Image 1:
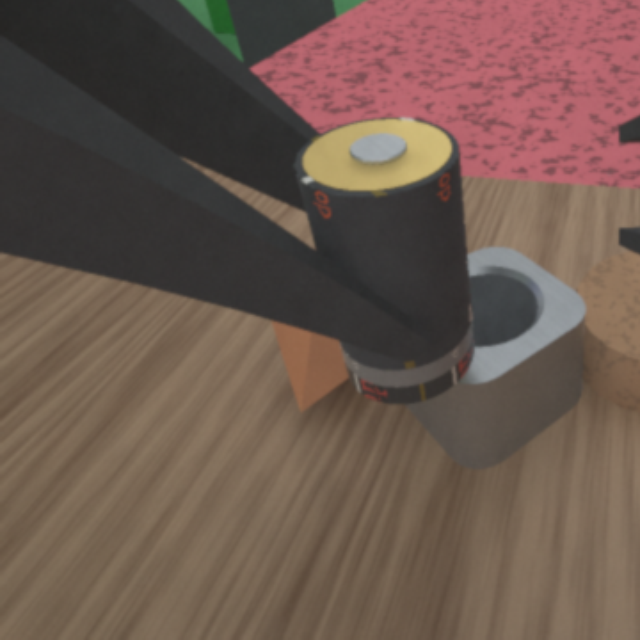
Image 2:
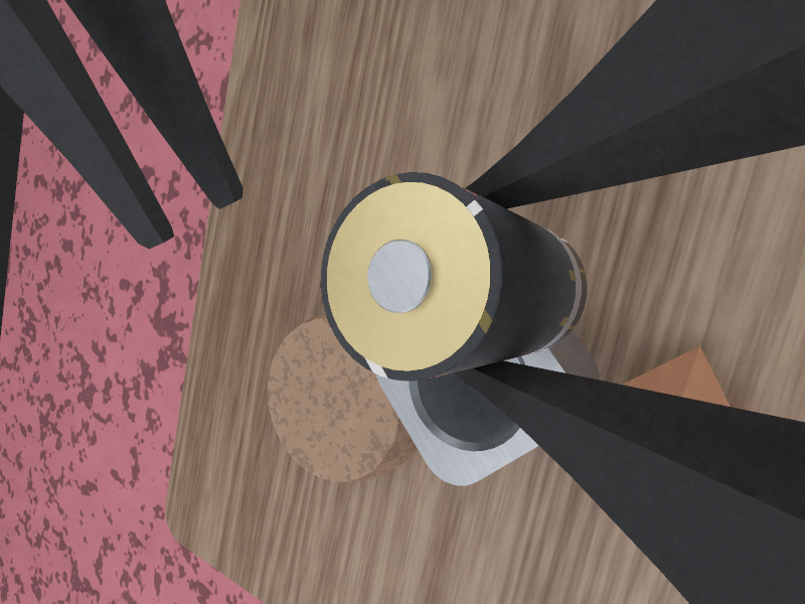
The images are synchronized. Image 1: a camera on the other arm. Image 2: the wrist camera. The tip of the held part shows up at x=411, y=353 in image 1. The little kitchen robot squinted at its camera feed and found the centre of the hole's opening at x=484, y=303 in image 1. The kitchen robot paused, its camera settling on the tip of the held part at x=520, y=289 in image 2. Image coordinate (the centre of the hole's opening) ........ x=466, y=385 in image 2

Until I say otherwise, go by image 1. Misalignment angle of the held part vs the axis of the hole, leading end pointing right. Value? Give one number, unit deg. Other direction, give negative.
-0.3

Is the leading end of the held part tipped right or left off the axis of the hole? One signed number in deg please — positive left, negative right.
0.3

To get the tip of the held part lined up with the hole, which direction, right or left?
Right

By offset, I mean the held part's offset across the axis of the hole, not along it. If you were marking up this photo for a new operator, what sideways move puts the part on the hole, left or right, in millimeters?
Right, 21.8 mm

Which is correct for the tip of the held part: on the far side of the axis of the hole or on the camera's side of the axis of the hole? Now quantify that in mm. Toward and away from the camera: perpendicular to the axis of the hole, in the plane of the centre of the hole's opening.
25.6 mm to the camera's side

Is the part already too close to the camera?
Yes

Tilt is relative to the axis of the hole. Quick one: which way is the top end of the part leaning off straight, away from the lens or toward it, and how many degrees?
Toward the lens, 2.5°

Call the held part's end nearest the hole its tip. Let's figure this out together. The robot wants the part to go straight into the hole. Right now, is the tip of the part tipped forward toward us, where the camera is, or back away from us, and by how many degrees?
Back away from us, 2.5 degrees.
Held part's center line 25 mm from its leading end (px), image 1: x=400, y=282
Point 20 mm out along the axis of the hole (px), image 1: x=480, y=251
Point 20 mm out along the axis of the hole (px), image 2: x=435, y=398
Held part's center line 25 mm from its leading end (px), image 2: x=485, y=285
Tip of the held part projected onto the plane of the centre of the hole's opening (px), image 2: x=530, y=289
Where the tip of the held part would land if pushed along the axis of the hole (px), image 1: x=415, y=376
